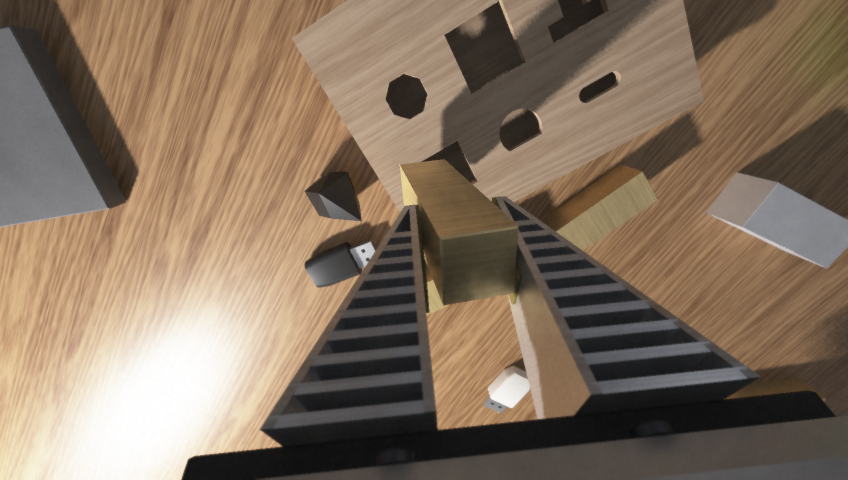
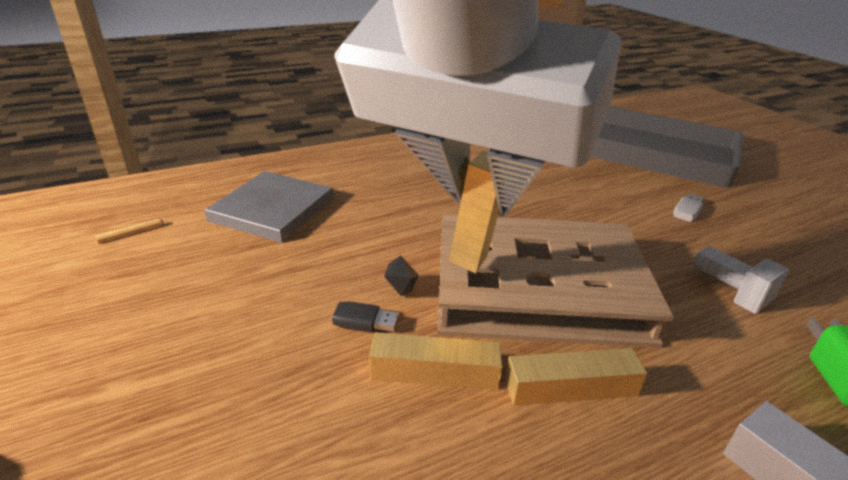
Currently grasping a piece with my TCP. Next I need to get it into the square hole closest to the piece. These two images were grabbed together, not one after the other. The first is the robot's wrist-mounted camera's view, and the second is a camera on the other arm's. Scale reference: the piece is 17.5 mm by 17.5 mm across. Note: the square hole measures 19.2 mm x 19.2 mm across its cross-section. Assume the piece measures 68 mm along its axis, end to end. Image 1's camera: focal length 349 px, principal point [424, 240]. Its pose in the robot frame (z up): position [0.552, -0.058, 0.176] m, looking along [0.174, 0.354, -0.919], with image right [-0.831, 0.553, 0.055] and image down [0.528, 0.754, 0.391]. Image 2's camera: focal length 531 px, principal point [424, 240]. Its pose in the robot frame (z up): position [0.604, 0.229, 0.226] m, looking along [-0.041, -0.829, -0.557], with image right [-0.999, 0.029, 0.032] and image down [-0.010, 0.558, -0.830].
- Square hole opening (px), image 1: [447, 173]
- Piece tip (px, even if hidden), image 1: [423, 183]
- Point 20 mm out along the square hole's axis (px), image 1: [453, 184]
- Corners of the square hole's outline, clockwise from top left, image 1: [416, 164], [457, 140], [477, 181], [438, 203]
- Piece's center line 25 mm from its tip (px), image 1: [437, 204]
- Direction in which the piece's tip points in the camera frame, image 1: [-0.19, -0.42, 0.89]
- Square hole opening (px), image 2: [483, 277]
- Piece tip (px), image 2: [468, 259]
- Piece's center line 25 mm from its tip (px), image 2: [475, 226]
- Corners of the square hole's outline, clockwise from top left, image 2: [467, 267], [498, 268], [500, 288], [468, 286]
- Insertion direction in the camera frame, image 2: [-0.03, 0.83, 0.56]
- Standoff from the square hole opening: 1.02 cm
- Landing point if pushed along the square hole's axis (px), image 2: [466, 273]
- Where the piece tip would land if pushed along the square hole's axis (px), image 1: [422, 177]
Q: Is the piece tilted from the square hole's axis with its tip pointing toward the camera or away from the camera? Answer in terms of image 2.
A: Away
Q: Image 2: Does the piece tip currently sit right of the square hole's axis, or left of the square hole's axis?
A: Left
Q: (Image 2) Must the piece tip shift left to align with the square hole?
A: No
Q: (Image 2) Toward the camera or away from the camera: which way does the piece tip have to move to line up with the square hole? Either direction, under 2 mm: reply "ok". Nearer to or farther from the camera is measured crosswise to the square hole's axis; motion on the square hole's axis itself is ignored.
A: Toward
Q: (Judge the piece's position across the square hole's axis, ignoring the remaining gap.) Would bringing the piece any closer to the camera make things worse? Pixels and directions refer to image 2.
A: No
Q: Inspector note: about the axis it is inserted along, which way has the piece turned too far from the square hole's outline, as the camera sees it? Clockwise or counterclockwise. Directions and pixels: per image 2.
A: clockwise
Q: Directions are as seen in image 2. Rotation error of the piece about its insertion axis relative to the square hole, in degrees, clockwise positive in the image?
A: +25
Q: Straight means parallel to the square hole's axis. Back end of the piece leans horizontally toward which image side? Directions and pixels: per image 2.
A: Right
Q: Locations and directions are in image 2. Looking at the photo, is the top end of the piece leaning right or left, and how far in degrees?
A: Right, 6°
